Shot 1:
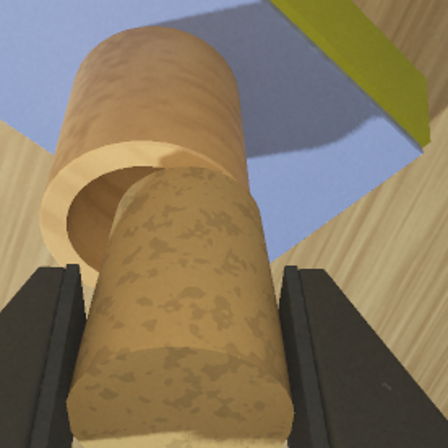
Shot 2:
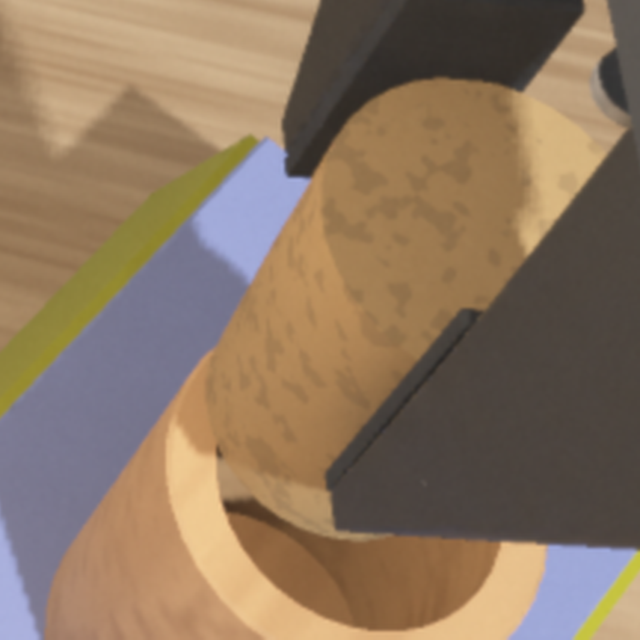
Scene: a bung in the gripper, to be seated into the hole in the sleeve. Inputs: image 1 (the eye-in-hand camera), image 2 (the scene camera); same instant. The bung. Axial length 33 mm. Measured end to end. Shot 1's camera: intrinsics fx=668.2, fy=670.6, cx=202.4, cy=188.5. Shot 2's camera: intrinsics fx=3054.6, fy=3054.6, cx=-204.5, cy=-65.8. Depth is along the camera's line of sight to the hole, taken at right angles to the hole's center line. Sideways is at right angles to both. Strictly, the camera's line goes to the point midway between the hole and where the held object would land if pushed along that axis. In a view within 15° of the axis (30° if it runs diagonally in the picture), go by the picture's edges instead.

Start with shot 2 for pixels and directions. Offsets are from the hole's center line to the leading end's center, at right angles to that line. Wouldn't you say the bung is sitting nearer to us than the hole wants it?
No
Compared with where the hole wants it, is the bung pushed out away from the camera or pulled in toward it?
Pushed out
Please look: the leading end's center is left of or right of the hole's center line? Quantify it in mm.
left, 5.3 mm
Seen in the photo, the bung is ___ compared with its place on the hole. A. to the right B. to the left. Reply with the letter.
B
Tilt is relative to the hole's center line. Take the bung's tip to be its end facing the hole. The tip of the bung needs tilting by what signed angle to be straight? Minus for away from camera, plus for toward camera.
+2°
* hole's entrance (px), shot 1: (146, 230)
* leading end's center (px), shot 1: (188, 225)
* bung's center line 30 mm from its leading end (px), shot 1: (180, 397)
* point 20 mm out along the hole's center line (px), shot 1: (139, 334)
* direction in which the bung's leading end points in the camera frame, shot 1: [0.01, -0.62, 0.79]
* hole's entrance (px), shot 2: (360, 487)
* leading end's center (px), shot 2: (335, 412)
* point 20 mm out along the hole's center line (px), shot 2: (453, 379)
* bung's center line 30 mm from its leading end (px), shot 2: (473, 249)
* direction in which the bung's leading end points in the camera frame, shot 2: [-0.20, 0.53, 0.82]
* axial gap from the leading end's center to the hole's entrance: 0.5 mm
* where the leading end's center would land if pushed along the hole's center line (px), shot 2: (332, 415)
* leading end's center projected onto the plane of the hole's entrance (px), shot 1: (188, 223)
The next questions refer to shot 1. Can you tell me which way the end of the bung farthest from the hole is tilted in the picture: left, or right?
Left
